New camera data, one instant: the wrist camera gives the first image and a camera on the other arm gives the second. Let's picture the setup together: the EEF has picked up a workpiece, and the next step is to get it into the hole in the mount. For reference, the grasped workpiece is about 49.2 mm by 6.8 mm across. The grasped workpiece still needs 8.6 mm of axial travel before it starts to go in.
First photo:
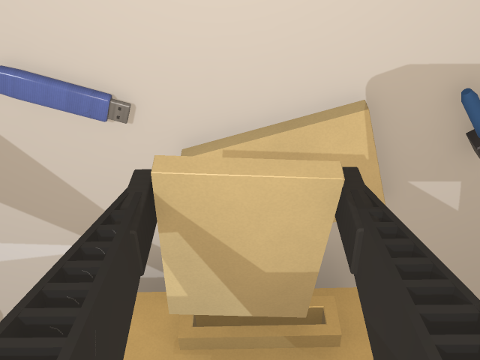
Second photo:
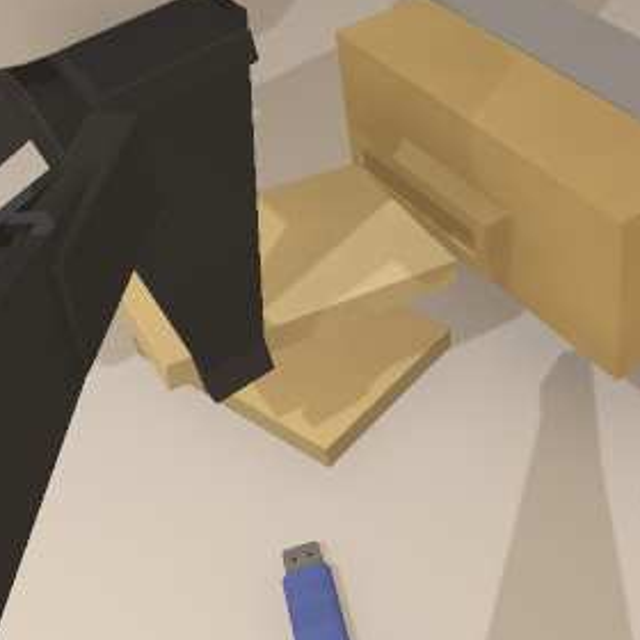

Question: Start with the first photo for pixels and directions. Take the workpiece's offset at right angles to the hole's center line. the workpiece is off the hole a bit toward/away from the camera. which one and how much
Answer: toward, 2.0 mm
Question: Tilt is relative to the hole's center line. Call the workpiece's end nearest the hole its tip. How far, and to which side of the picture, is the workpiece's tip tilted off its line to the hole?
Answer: 4.5° to the left
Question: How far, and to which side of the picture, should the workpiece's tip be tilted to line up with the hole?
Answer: 4.5° to the right
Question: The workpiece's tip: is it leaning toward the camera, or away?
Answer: away
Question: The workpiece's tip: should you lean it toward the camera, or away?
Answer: toward
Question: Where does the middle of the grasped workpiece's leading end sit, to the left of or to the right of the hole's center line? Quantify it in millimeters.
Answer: left, 7.6 mm
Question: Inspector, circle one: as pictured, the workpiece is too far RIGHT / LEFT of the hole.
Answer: Left
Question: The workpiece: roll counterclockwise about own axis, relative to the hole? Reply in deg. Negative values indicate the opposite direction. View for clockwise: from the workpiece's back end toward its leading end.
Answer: 0.0
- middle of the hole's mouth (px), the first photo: (258, 316)
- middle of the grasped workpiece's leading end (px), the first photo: (237, 307)
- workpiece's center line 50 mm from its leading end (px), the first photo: (244, 218)
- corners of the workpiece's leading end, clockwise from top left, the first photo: (171, 297), (304, 301), (305, 317), (169, 314)
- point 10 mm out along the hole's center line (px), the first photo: (258, 299)
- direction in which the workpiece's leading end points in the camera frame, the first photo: [-0.04, 0.71, 0.70]
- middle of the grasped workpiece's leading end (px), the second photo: (403, 219)
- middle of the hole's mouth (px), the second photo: (414, 198)
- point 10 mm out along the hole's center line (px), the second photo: (383, 214)
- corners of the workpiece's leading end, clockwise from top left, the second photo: (356, 162), (457, 259), (456, 282), (356, 184)
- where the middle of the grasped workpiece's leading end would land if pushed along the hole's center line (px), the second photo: (431, 205)
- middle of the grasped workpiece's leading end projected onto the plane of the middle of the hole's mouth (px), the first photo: (238, 321)
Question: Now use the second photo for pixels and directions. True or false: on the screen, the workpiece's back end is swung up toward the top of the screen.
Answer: True
